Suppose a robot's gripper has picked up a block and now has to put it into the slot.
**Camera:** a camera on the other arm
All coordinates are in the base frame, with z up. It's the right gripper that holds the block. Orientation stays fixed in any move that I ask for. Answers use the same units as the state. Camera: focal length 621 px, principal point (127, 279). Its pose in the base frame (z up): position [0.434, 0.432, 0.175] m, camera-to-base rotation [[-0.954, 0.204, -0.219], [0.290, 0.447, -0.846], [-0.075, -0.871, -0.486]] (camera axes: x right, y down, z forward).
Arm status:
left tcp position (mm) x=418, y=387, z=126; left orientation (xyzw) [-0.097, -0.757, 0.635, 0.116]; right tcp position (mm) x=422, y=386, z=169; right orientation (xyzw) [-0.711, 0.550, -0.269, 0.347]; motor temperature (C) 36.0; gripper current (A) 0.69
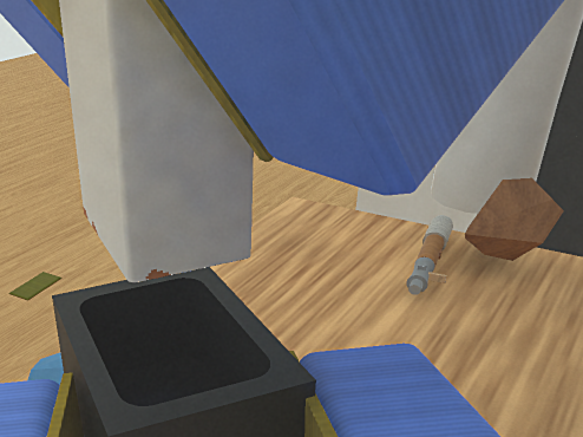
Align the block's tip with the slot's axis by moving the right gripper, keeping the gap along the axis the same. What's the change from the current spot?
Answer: x=0, y=0, z=0
